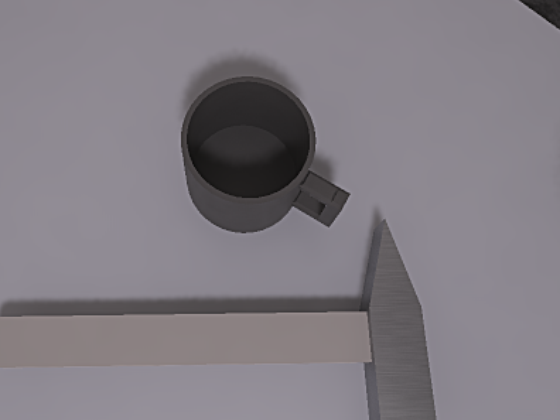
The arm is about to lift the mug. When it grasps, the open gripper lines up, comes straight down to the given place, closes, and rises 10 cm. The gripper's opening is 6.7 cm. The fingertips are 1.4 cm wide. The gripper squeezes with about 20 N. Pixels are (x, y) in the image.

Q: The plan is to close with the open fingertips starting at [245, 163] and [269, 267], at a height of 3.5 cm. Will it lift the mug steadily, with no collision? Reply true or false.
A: true
